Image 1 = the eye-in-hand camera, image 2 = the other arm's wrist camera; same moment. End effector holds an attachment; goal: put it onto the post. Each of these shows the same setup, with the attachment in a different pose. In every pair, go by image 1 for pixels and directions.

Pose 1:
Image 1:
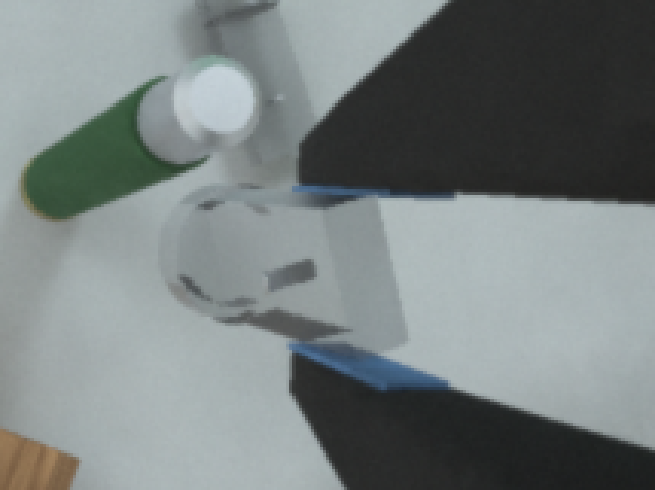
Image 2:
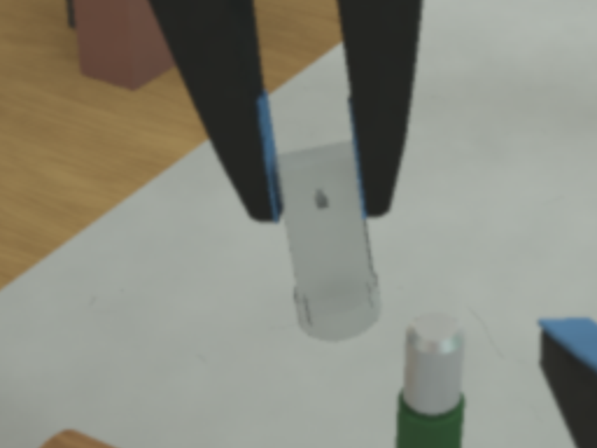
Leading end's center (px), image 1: (221, 250)

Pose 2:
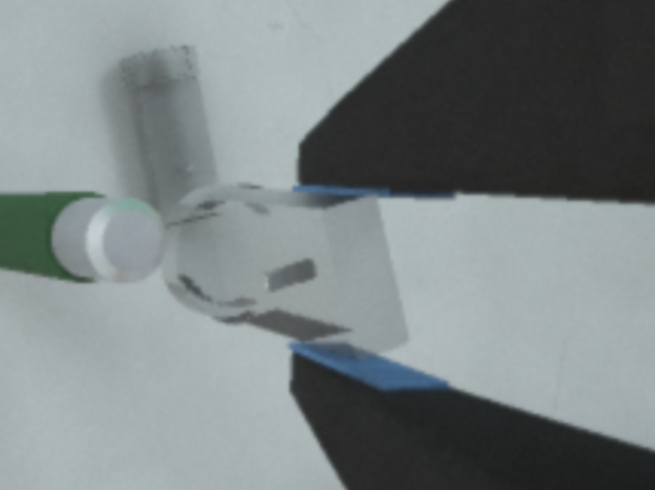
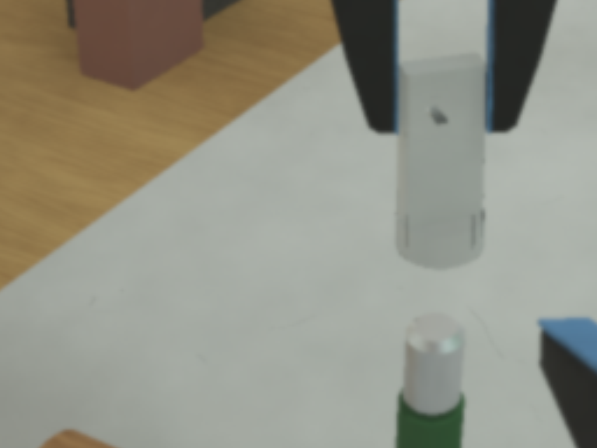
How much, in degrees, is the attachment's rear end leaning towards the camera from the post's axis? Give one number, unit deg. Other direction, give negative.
+4
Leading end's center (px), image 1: (221, 250)

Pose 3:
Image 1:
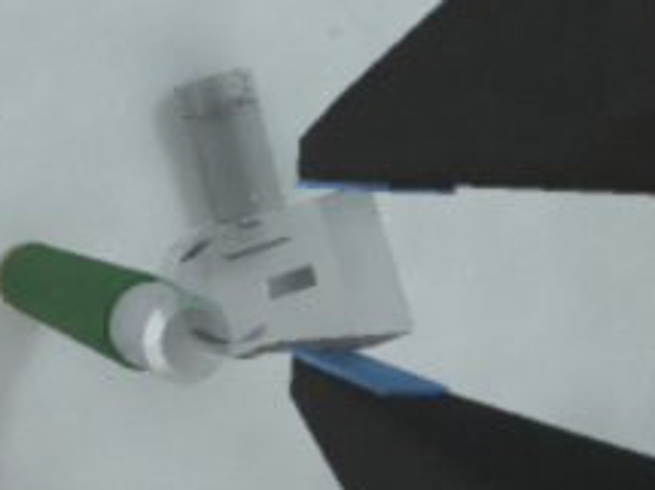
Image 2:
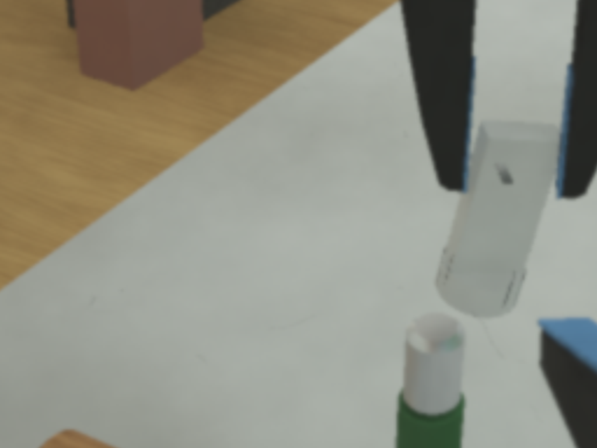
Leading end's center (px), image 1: (219, 291)

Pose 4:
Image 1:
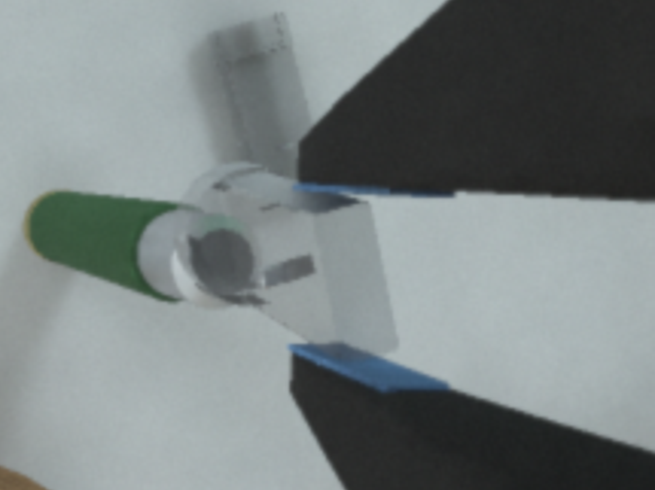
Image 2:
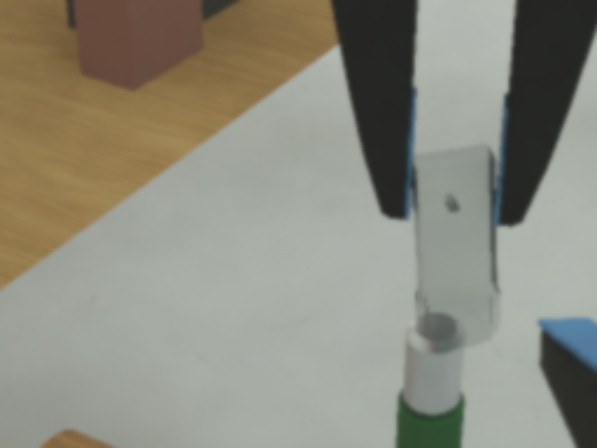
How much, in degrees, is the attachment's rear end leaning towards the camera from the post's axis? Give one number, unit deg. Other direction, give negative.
+2
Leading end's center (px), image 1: (237, 229)

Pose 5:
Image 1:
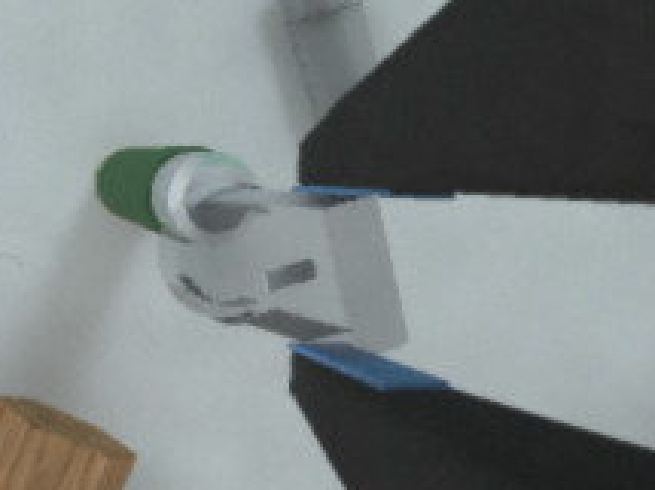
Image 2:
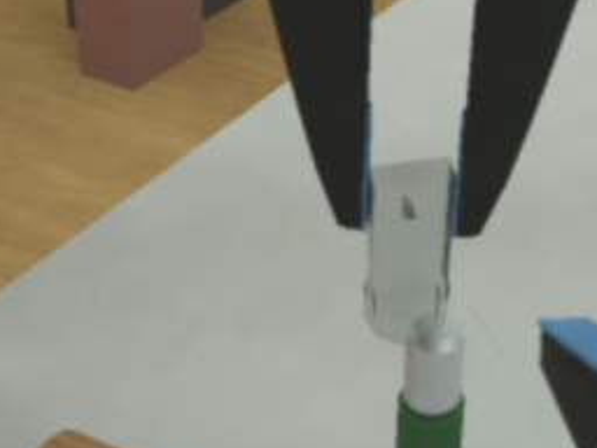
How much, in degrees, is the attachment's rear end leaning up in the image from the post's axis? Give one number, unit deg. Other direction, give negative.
0
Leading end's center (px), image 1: (221, 250)
